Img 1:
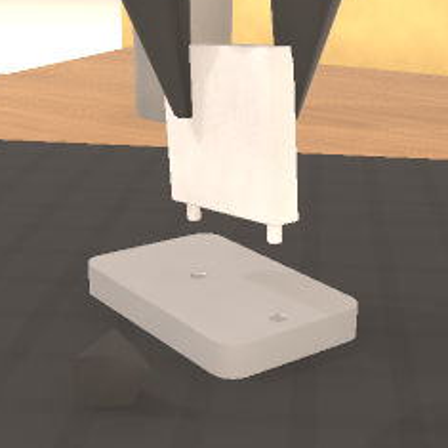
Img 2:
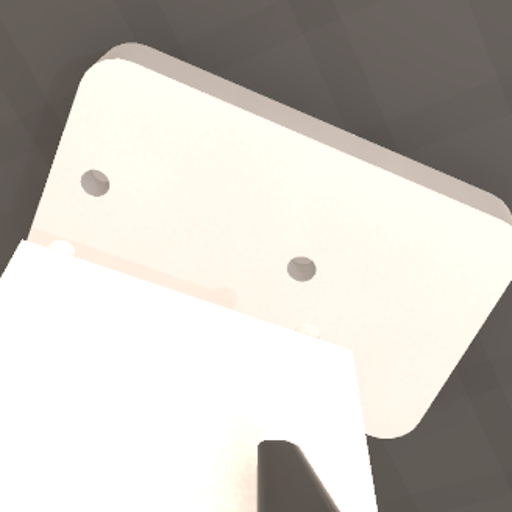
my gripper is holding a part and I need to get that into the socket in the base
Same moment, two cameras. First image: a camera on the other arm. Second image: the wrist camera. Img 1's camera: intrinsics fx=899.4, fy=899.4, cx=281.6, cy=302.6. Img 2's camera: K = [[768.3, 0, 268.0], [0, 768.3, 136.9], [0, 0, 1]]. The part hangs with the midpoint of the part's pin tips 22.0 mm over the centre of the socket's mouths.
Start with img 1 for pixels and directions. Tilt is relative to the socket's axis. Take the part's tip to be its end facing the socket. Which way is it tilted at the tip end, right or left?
right

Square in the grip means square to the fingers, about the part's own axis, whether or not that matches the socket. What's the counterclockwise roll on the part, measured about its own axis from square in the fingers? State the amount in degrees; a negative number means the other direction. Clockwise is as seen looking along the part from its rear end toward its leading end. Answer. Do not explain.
-23

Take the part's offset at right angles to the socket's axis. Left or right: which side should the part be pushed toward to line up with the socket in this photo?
right

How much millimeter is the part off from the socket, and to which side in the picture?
1.5 mm to the left

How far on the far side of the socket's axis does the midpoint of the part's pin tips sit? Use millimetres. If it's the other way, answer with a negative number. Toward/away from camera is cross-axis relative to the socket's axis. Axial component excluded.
1.3

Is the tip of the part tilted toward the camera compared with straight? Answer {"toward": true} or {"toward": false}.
{"toward": true}

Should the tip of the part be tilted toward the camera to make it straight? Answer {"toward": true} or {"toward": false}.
{"toward": false}
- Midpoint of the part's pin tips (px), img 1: (232, 230)
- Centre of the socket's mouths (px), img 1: (236, 295)
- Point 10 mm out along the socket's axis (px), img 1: (236, 267)
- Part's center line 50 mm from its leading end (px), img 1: (223, 70)
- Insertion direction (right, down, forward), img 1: [-0.03, 0.92, 0.40]
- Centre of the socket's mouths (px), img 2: (199, 227)
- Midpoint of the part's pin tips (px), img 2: (187, 292)
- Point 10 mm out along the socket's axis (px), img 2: (189, 253)
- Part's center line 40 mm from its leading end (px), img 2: (155, 491)
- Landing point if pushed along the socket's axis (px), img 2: (209, 229)
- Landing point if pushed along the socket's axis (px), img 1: (231, 294)
